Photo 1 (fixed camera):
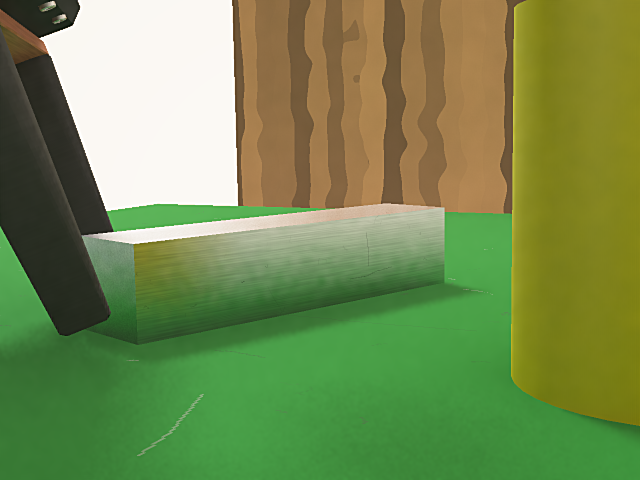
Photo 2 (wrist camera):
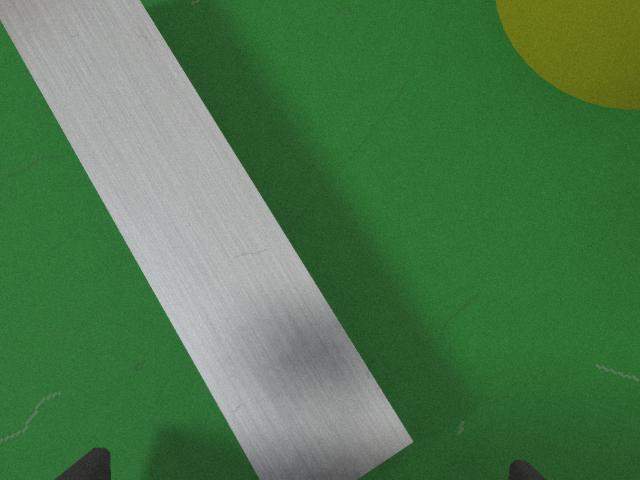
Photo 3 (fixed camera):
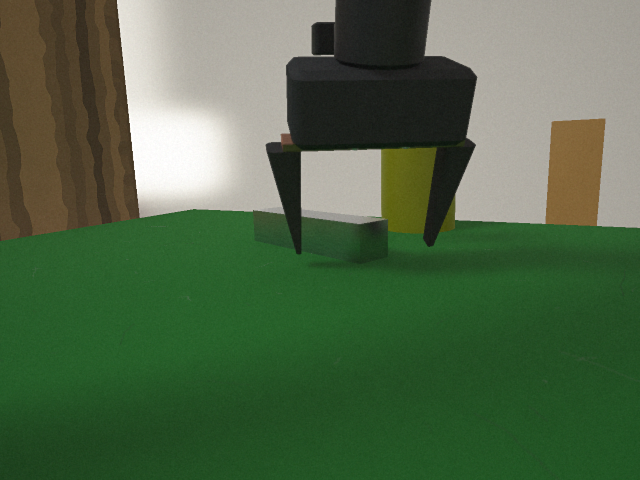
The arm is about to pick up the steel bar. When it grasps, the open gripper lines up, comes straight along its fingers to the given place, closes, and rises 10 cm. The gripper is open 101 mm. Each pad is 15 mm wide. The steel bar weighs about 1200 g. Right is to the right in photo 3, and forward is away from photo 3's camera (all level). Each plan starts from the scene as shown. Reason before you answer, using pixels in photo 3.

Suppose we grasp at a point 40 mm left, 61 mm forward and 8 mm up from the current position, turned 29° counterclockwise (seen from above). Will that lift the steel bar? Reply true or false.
Open fingertips: [266, 233] and [356, 220]
Their height above the table: 20 mm
Way in: clear.
The fingers overlap it by 15 mm from their tips.
Width at the pads: 34 mm
Once gripped, the pads press on it about 5° from head-on.
Weight: about 1200 g
Center of mass: [313, 231]
The pads can hold that.
Answer: true

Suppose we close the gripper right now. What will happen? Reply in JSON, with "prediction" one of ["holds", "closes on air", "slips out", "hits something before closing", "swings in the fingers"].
Open fingertips: [300, 250] and [425, 243]
Their height above the table: 13 mm
Way in: clear.
The fingers overlap it by 20 mm from their tips.
They meet a corner or a slope.
That's too steep for friction to hold.
Answer: {"prediction": "slips out"}

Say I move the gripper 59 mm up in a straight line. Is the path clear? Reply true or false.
Path of the gripper's tip: [364, 246] to [363, 171]
Height above the table: 13 mm to 72 mm
Nothing is in the way.
Answer: true

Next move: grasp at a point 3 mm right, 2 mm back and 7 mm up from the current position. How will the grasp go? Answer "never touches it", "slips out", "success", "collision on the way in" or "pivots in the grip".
Open fingertips: [303, 241] and [429, 234]
Their height above the table: 20 mm
Way in: clear.
The fingers overlap it by 12 mm from their tips.
They meet a corner or a slope.
That's too steep for friction to hold.
Answer: slips out

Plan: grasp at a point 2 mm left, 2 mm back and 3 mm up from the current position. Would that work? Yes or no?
Open fingertips: [297, 247] and [423, 239]
Their height above the table: 16 mm
Way in: clear.
The fingers overlap it by 16 mm from their tips.
They meet a corner or a slope.
That's too steep for friction to hold.
Answer: No
